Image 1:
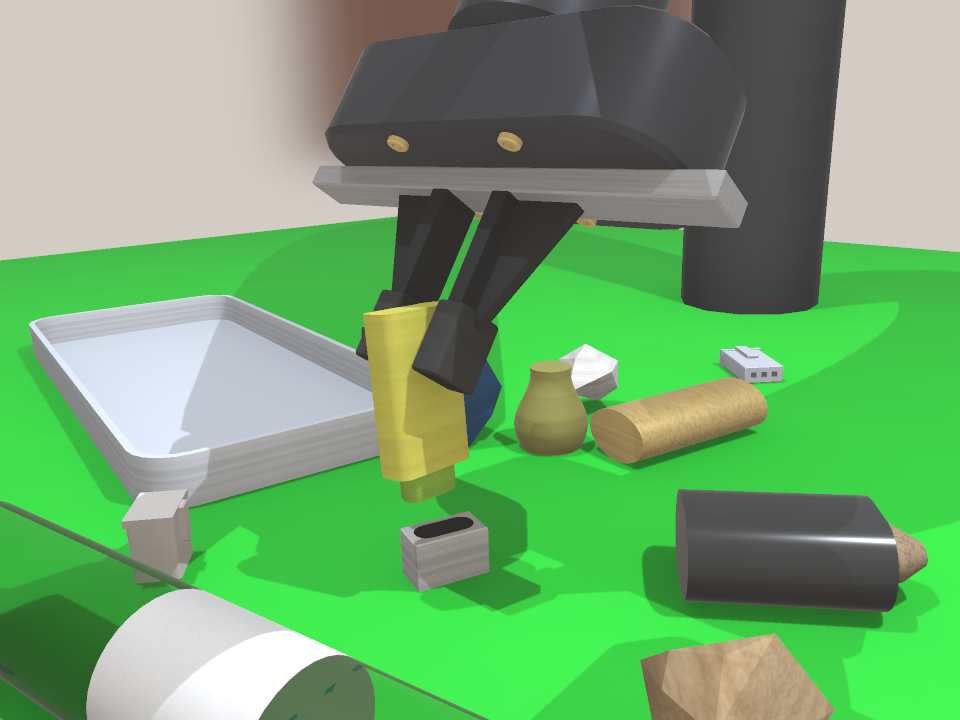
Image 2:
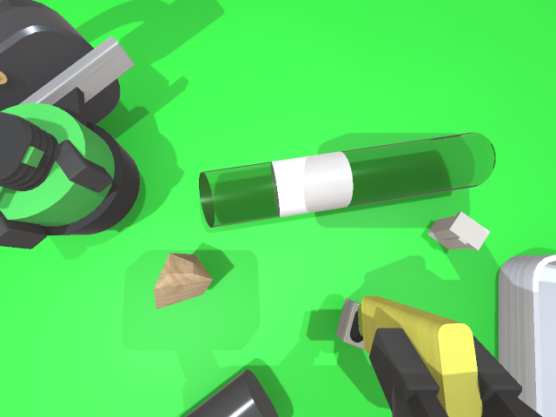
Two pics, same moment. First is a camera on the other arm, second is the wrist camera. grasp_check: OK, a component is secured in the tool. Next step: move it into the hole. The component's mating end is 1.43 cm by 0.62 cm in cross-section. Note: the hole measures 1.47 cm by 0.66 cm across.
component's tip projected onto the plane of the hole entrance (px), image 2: [354, 313]
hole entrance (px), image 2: [359, 325]
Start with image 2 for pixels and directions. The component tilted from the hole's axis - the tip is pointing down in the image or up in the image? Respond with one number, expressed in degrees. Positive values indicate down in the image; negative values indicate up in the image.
-2
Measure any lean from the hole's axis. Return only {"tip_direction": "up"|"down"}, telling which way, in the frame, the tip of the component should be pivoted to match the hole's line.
{"tip_direction": "down"}
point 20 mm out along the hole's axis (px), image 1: [440, 447]
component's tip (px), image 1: [429, 493]
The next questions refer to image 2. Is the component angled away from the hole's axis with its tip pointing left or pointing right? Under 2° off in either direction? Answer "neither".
left
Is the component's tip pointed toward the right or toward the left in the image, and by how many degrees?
Toward the left, 7°
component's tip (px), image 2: [364, 319]
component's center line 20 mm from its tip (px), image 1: [420, 406]
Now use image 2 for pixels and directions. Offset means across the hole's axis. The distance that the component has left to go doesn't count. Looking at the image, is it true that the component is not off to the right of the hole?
Yes
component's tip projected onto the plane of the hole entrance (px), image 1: [431, 538]
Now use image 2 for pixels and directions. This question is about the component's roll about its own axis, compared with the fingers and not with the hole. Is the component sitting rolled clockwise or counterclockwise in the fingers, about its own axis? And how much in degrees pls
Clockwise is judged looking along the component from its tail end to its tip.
0°
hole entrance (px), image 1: [443, 527]
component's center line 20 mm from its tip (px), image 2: [397, 337]
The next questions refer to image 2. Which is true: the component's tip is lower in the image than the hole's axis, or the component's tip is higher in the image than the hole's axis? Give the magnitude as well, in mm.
5.5 mm higher
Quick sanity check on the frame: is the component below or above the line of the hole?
Above
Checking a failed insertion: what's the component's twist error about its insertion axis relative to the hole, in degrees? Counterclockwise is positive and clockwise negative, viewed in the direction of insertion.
20°
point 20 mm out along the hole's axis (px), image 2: [380, 340]
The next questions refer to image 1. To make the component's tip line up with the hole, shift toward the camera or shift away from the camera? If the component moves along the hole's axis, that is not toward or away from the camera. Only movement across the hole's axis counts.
away
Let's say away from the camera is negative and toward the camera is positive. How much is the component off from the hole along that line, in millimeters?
+4.9 mm
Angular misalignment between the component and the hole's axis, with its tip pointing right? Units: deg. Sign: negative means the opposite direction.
3
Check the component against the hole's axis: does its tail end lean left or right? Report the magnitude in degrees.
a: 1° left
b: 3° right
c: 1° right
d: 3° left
d
